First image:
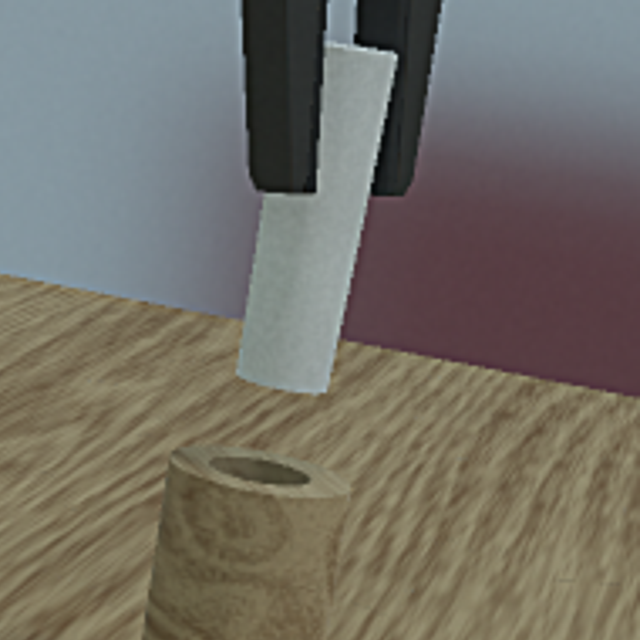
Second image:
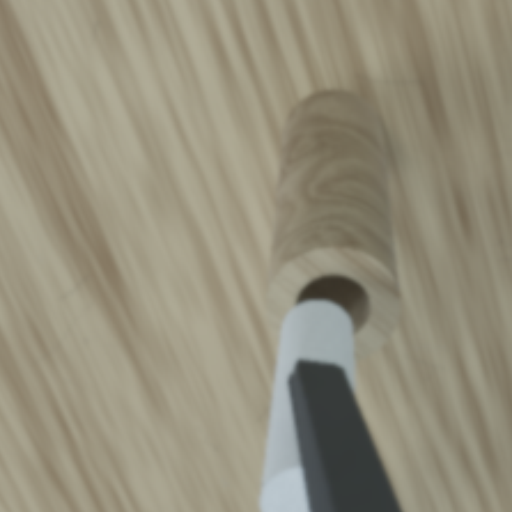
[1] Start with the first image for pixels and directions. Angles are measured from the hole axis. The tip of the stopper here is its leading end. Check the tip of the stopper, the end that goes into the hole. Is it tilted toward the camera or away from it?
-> Toward the camera

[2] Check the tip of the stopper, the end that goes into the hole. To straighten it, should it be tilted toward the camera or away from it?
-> Away from it

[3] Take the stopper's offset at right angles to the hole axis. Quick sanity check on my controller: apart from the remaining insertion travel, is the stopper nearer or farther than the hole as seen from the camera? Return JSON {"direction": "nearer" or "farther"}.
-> {"direction": "nearer"}

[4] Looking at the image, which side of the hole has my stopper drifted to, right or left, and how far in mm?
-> Right, 0.9 mm

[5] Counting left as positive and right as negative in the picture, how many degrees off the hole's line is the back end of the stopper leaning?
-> -2°
